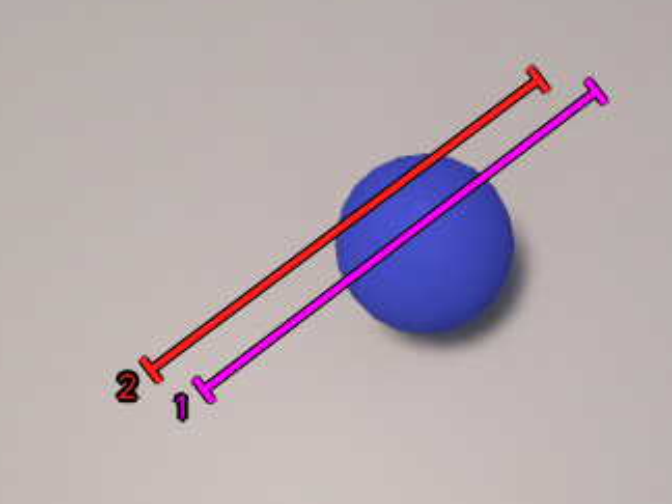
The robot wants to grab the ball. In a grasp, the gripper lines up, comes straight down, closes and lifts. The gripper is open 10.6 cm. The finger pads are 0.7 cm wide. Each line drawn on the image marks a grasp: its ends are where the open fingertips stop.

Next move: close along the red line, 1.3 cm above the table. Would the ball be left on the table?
Yes.
